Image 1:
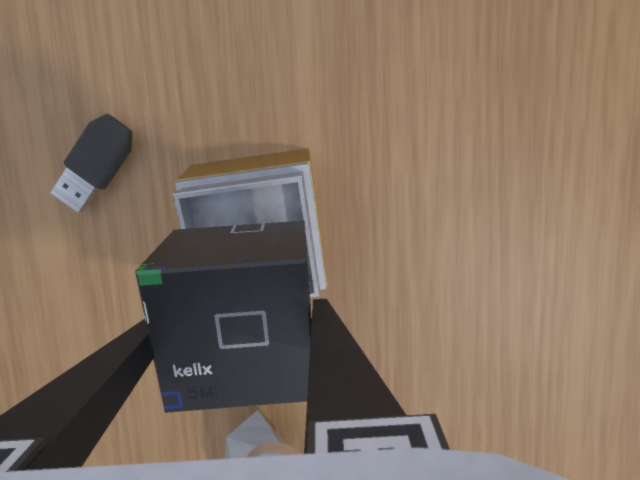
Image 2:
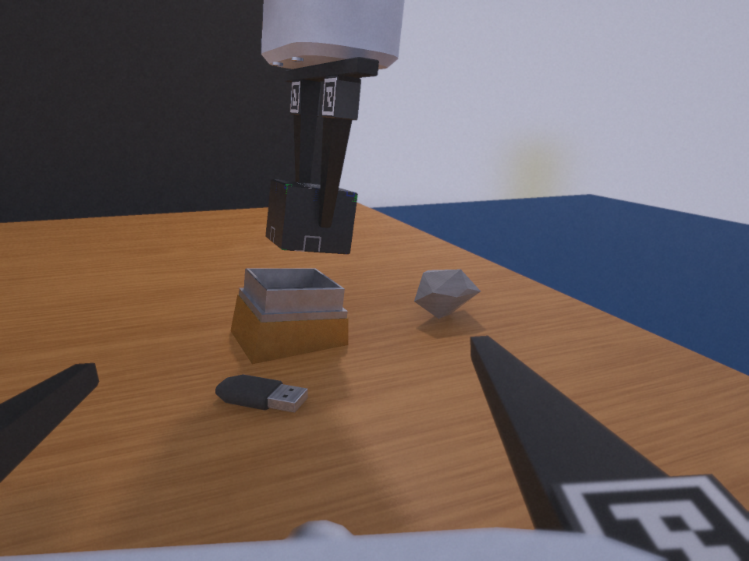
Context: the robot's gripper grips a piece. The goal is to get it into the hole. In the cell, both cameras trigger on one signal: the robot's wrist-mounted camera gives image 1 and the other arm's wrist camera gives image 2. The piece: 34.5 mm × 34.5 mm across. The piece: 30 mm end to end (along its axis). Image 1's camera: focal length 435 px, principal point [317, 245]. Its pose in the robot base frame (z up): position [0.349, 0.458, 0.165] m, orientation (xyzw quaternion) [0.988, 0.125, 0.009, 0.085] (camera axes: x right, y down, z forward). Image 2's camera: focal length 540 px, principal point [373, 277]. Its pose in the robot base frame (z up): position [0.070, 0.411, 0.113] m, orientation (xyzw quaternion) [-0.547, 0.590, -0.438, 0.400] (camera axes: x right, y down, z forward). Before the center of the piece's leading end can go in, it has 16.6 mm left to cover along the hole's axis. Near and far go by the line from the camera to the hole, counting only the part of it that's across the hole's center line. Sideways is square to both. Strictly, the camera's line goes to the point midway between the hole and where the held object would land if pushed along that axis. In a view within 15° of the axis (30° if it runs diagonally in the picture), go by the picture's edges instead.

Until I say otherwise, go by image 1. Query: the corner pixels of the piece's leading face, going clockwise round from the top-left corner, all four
[177, 231], [302, 222], [310, 331], [196, 340]
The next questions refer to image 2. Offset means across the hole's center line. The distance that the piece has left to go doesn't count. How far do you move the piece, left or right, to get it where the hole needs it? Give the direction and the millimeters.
5.0 mm left
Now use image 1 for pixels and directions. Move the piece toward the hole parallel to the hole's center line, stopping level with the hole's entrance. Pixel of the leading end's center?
[254, 264]
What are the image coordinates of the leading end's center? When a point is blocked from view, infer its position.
[247, 283]
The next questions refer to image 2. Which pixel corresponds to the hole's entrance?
[293, 277]
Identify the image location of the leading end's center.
[306, 245]
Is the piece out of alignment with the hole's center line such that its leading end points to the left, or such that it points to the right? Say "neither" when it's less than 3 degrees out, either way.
neither
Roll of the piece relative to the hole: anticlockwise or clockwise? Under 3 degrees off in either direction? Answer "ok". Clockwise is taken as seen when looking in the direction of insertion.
clockwise
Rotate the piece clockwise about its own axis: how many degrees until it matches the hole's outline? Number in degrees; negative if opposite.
-4.3
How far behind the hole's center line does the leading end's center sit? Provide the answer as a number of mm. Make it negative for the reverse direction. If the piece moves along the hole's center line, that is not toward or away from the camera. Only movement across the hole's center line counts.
2.6
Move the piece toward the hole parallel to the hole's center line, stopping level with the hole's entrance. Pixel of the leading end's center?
[303, 277]
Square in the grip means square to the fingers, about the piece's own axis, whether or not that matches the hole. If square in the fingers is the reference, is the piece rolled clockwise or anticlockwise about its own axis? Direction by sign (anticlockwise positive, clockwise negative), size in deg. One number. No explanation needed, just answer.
-1.0
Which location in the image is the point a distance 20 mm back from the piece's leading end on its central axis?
[310, 206]
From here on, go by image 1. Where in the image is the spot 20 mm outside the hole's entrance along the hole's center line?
[238, 269]
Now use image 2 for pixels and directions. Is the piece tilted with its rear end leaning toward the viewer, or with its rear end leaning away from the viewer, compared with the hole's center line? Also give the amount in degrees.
2.1 degrees away
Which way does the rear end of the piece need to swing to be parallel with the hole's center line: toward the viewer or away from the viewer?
toward
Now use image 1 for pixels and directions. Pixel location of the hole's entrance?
[249, 247]
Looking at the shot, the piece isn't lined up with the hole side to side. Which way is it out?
Right
